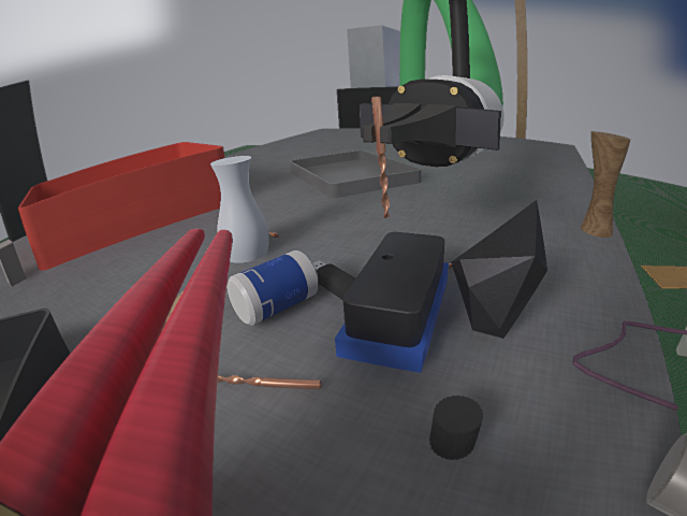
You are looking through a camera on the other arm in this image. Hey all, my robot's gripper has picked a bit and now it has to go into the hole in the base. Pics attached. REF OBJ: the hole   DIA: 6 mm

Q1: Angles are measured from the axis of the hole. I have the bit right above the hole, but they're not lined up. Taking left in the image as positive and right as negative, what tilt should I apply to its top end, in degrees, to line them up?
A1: -2.8°
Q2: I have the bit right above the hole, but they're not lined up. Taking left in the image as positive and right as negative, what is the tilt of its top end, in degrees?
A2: 2.8°
